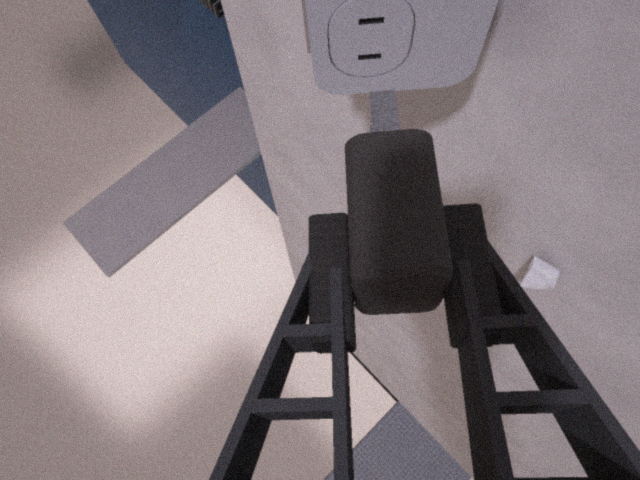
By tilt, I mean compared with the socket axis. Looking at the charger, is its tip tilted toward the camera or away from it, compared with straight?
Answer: away
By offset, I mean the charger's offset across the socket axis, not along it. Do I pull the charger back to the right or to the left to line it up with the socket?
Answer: left
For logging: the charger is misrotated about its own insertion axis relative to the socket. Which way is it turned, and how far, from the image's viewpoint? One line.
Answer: counterclockwise 2 degrees
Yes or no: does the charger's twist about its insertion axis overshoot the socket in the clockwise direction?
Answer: No
